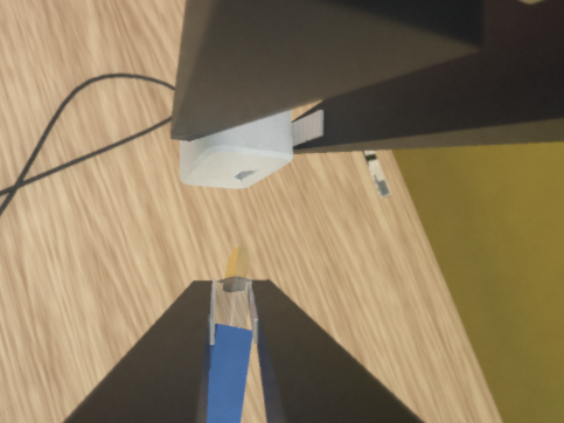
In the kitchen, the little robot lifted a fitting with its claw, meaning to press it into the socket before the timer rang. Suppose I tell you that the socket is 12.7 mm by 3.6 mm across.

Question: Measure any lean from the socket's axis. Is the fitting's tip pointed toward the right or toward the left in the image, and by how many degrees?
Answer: Toward the right, 10°
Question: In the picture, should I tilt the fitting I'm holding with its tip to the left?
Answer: Yes
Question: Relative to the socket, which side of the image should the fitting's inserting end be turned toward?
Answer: Left
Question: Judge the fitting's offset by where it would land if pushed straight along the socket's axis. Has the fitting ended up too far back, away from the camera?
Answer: Yes
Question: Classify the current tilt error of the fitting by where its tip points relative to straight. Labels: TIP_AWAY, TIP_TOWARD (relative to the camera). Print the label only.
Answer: TIP_AWAY
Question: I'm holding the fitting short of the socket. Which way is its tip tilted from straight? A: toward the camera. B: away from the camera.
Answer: B
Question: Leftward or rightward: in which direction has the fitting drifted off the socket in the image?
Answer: Leftward
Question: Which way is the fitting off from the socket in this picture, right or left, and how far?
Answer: Left, 2 mm
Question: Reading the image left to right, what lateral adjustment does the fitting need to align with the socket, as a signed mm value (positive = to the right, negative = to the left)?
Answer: +2 mm
